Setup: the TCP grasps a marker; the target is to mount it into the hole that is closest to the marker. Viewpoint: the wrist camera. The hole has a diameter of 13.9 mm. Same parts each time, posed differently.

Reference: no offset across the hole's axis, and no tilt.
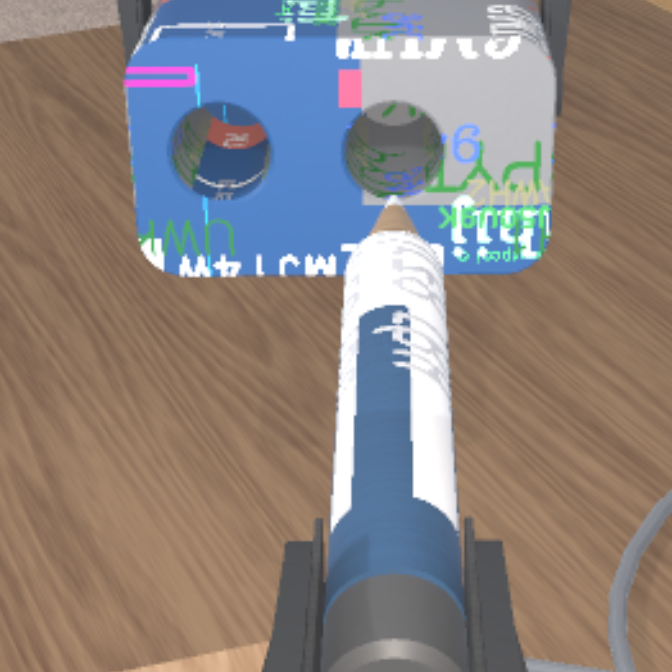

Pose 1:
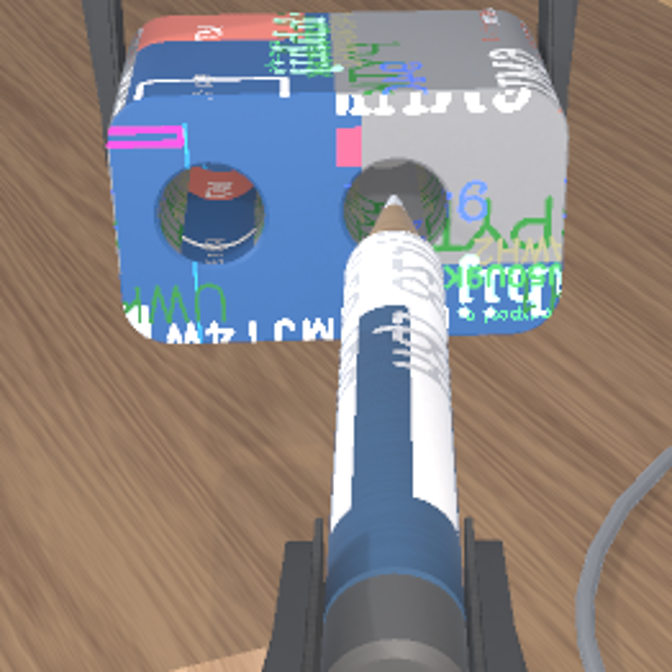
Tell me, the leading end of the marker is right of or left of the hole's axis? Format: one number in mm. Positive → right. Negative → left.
-0.1

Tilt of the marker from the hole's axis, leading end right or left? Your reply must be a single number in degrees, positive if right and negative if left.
3

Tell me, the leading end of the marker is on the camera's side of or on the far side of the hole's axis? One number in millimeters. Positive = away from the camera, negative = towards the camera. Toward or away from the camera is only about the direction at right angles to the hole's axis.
-1.9
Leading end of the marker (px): (394, 199)

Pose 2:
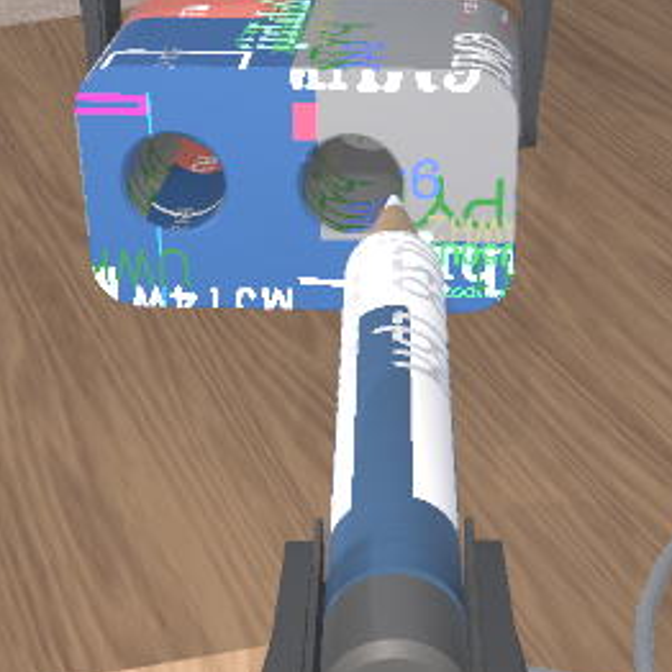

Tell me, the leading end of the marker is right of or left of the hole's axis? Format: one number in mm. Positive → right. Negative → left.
5.8

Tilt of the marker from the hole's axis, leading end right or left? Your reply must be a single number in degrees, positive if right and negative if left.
-3

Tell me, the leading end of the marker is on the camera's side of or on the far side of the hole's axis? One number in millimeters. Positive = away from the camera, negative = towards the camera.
-2.7
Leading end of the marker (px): (394, 199)

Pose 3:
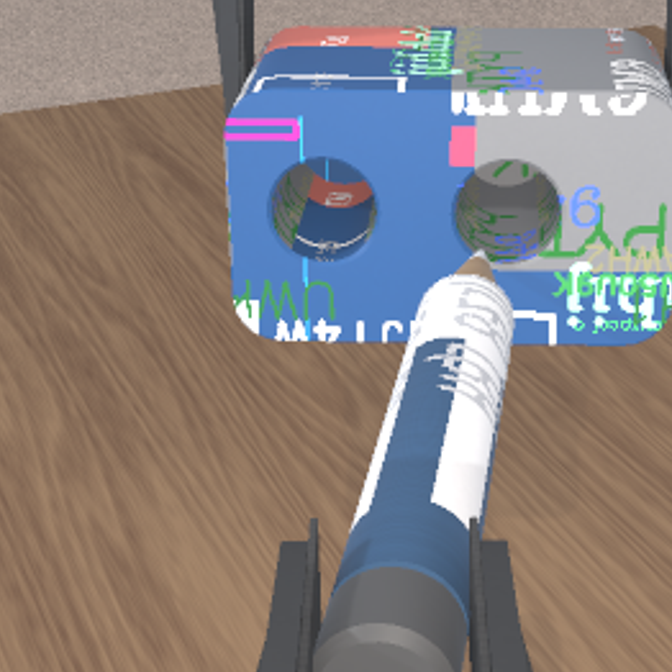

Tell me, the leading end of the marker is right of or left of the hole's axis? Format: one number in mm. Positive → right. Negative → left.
-3.6

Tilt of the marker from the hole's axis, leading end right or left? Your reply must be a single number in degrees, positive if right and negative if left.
3

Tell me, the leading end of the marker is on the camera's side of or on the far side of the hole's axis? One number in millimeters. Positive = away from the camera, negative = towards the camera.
5.3
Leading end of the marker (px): (480, 254)

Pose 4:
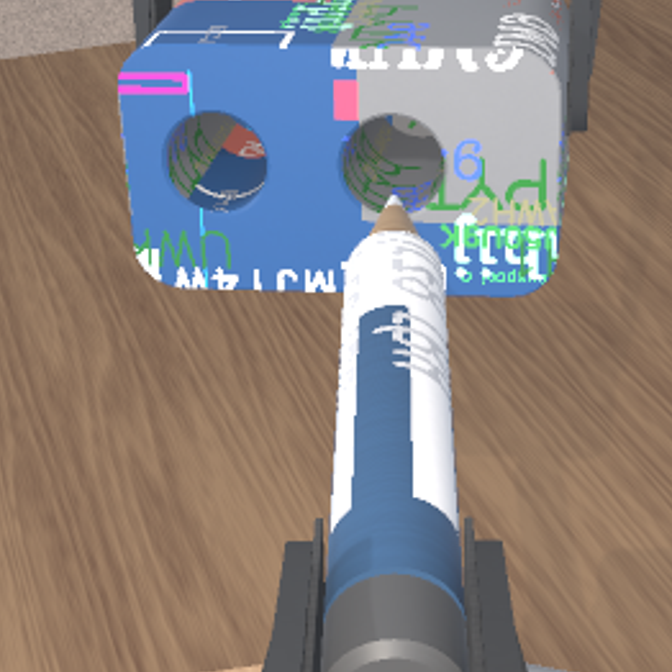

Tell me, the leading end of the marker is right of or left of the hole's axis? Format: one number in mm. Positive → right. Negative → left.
1.6

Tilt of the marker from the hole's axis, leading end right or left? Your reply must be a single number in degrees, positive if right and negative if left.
-7

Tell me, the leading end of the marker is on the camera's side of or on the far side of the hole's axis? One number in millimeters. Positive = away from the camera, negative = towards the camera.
1.1
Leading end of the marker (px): (394, 199)

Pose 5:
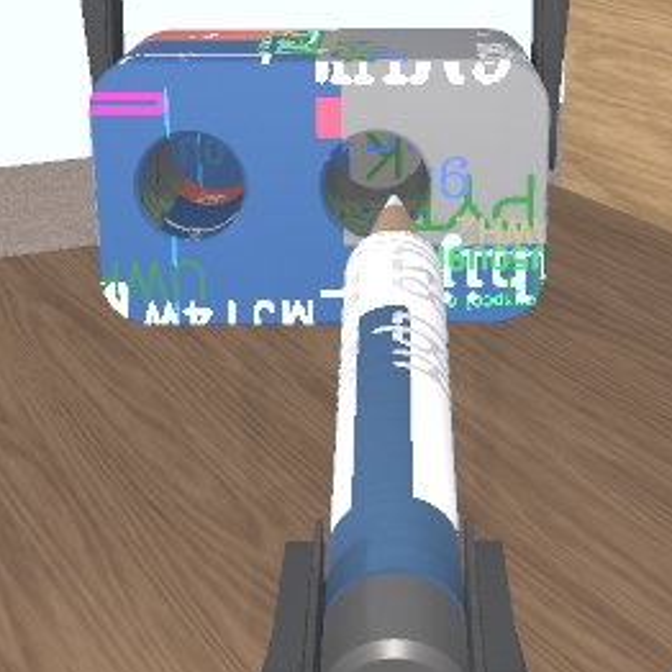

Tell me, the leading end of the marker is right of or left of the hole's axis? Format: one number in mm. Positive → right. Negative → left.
2.3

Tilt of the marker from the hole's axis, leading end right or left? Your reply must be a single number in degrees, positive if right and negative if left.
0

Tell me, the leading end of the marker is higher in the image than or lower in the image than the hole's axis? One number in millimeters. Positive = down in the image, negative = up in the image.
1.5
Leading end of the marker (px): (394, 199)
